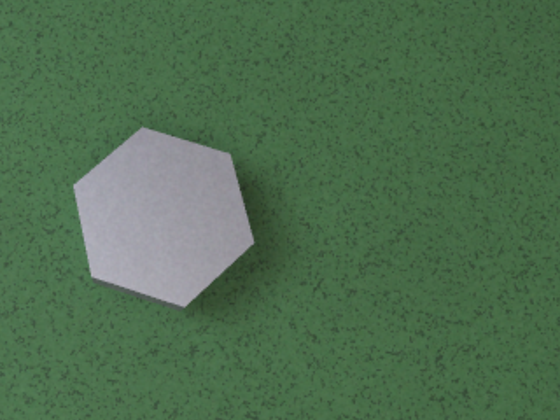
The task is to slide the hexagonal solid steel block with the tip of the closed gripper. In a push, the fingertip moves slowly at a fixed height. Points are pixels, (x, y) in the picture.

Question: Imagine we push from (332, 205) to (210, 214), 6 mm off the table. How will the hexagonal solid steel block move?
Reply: It slides along with almost no turn.
